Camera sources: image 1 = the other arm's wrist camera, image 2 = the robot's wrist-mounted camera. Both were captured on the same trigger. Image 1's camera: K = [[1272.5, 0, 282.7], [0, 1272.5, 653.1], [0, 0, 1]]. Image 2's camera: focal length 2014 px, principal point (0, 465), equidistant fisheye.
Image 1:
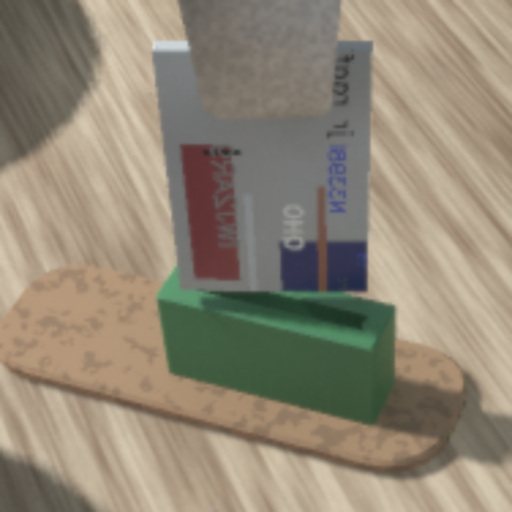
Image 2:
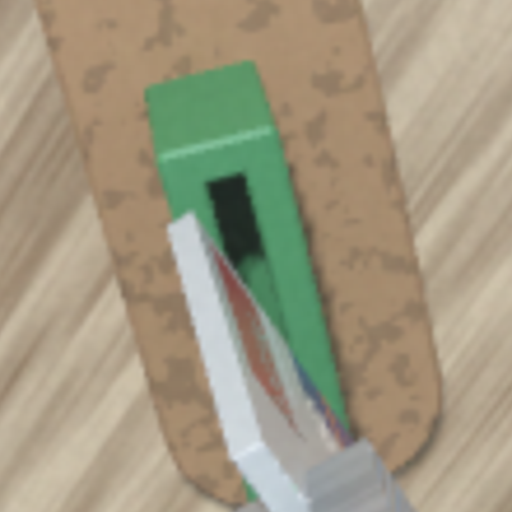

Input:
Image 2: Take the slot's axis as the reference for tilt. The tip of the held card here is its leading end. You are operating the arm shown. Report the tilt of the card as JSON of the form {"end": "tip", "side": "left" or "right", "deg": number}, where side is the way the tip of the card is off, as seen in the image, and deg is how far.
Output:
{"end": "tip", "side": "left", "deg": 2}

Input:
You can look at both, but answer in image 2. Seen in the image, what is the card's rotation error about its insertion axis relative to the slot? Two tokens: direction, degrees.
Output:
anticlockwise 19

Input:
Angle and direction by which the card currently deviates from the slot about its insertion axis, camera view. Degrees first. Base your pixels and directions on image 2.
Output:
19° counterclockwise
